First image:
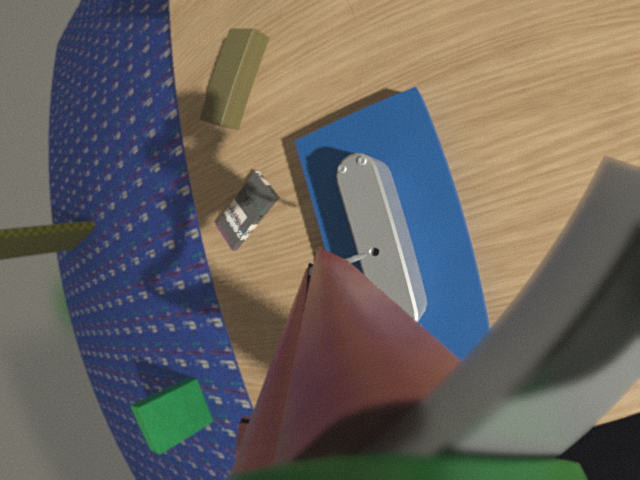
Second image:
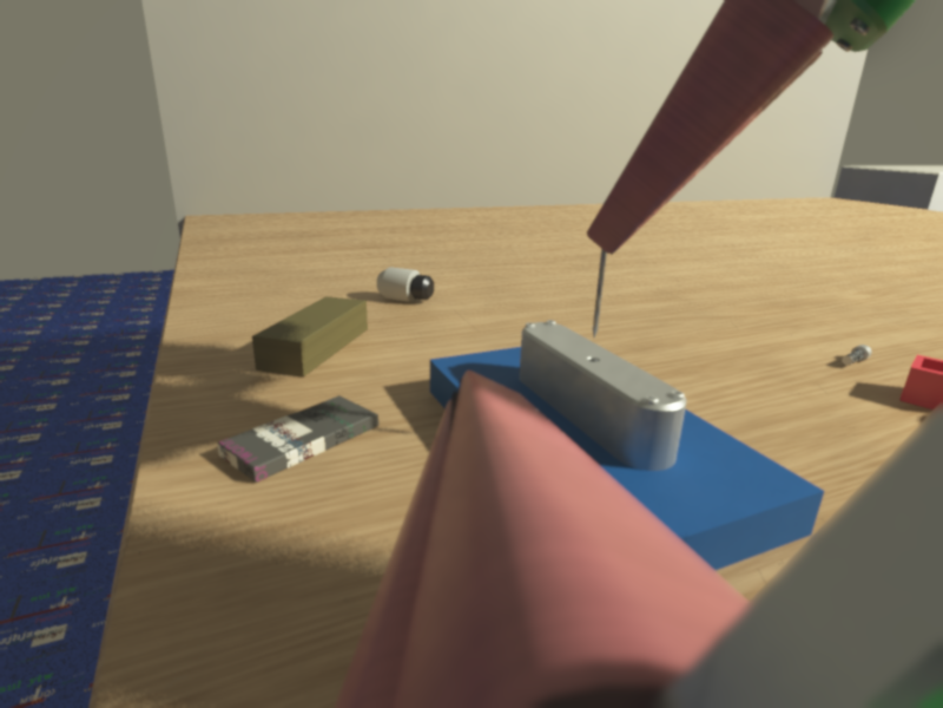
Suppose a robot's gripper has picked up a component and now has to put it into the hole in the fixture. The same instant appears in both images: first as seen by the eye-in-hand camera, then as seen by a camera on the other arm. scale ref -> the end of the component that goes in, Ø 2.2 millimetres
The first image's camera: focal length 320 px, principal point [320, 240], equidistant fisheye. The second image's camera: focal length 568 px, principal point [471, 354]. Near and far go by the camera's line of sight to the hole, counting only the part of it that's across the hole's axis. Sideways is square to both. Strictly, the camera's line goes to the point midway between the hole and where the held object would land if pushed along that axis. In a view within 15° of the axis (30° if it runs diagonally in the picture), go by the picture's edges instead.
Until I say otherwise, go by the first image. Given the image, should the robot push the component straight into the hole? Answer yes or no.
Yes. It's lined up and straight, so slide it straight in.
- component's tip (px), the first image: [367, 253]
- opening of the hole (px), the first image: [374, 252]
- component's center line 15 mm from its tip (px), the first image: [354, 258]
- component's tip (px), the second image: [594, 338]
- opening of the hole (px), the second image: [593, 359]
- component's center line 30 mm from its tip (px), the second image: [603, 260]
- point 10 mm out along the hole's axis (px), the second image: [596, 335]
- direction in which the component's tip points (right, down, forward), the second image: [-0.03, 0.93, 0.37]
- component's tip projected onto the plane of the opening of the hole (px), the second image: [591, 359]
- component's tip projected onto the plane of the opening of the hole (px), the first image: [373, 251]
